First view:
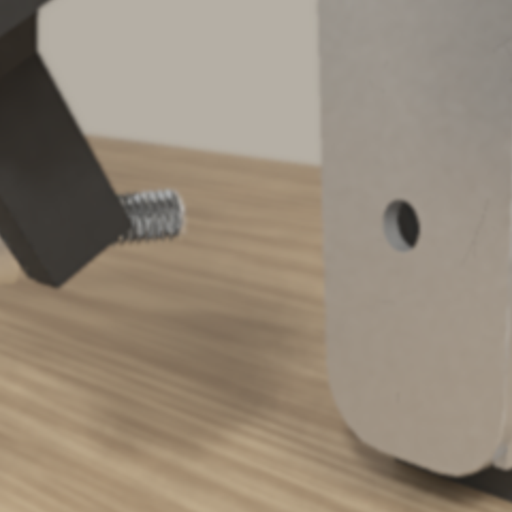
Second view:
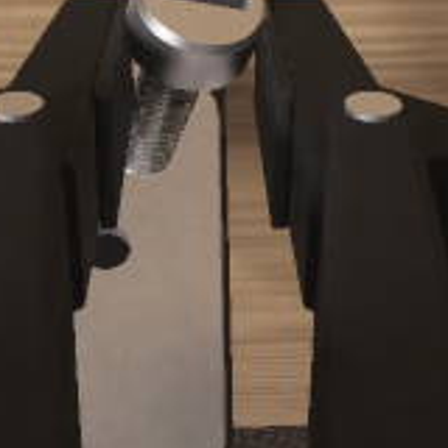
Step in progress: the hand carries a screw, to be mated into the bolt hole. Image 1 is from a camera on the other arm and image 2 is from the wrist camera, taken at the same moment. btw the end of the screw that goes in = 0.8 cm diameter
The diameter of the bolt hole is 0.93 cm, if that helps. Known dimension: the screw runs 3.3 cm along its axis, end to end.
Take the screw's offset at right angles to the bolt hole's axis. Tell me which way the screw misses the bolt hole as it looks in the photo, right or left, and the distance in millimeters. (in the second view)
Right, 7.7 millimeters
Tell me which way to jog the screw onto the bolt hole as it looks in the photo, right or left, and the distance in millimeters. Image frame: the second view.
Left, 7.7 millimeters
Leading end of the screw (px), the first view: (176, 215)
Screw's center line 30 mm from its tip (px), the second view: (195, 15)
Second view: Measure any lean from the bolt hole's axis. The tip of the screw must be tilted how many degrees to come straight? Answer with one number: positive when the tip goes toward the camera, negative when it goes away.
+2.8°
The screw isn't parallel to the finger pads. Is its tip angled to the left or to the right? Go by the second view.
Left
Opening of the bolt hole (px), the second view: (105, 246)
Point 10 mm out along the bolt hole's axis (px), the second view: (100, 221)
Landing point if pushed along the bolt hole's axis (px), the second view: (153, 276)
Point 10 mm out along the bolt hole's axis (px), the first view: (360, 233)
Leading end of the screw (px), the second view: (142, 153)
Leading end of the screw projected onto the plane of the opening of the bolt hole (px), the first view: (366, 187)
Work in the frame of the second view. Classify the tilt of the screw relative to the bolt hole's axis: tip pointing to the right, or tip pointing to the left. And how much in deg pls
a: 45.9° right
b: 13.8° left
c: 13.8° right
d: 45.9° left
b
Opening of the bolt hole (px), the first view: (401, 225)
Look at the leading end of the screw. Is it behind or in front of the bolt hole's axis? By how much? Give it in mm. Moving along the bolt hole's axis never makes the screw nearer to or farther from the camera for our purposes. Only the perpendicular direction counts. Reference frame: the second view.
In front, 7.1 mm
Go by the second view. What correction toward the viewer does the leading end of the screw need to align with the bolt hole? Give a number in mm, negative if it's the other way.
-7.1
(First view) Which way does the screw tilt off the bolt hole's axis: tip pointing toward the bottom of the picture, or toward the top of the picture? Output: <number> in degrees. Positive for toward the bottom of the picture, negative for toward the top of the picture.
+3.5
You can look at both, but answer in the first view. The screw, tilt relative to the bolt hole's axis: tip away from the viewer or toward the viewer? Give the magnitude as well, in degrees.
Toward, 13.6°
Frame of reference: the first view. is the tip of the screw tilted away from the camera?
no
